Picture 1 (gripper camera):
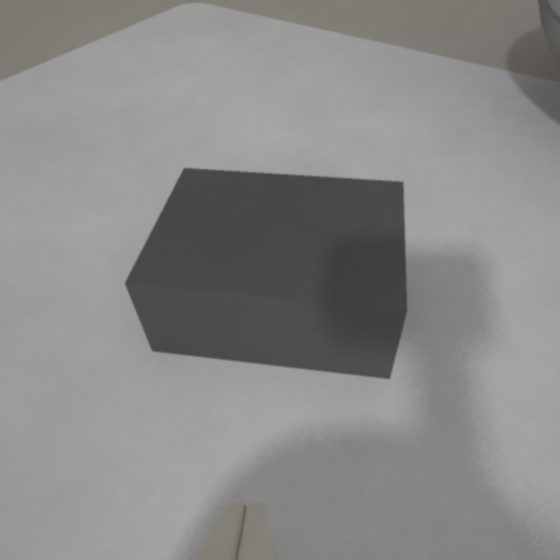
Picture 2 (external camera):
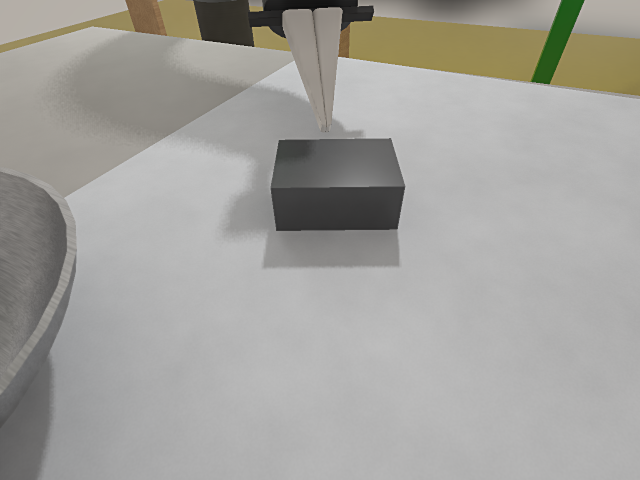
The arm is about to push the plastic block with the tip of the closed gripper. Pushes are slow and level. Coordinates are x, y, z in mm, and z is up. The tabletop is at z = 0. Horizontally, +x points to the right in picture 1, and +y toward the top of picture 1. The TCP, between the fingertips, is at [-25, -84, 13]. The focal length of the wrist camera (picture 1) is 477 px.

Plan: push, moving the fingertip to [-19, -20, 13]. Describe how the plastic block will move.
It slides along with almost no turn.

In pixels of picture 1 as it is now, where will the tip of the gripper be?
[279, 281]

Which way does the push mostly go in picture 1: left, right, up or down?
up

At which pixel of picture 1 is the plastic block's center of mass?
[279, 265]

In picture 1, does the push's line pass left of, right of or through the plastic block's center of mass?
Through it
